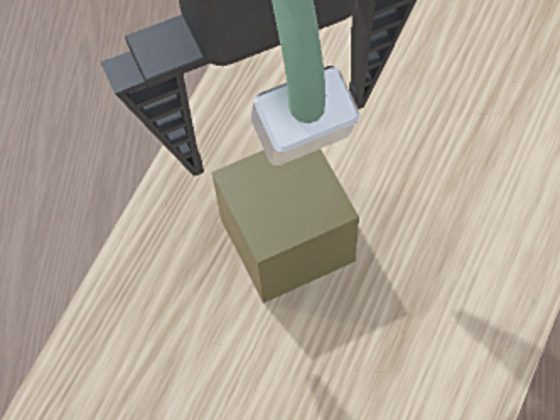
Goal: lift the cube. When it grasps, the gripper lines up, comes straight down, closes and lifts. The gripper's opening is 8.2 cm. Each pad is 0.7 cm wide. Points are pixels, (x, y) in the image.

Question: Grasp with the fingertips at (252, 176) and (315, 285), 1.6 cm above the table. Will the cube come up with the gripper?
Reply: Yes
